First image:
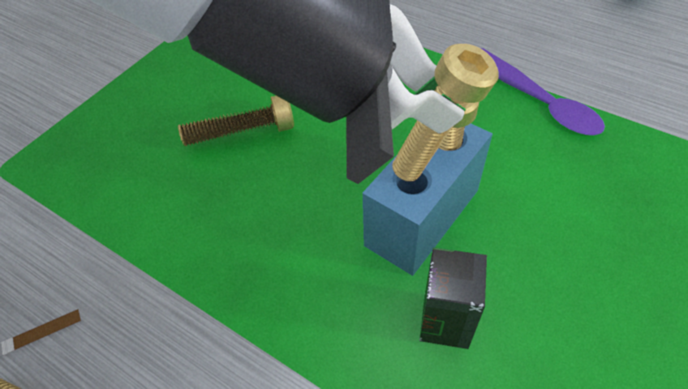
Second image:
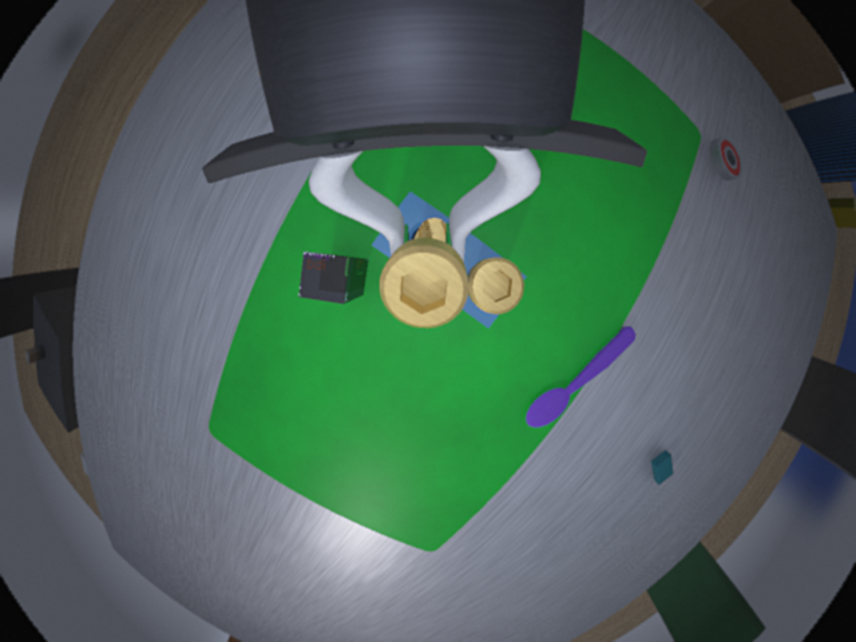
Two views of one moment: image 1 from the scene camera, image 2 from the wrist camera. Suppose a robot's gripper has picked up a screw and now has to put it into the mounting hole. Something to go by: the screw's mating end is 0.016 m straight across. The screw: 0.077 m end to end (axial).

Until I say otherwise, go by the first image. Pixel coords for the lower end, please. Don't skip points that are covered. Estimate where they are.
[405, 169]
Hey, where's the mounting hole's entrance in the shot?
[412, 179]
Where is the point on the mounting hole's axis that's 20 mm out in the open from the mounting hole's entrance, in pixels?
[414, 154]
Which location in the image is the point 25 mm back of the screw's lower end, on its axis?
[424, 140]
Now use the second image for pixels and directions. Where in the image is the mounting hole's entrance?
[427, 240]
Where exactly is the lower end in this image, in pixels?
[434, 233]
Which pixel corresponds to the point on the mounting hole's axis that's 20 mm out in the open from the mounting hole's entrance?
[426, 236]
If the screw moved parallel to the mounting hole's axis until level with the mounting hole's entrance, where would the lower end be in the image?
[433, 233]
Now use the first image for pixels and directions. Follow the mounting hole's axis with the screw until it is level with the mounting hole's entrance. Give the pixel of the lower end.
[405, 174]
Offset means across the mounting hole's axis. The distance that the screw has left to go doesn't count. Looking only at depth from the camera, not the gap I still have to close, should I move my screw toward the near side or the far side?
Toward the near side.
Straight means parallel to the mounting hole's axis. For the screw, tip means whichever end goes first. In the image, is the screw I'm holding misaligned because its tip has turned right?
No
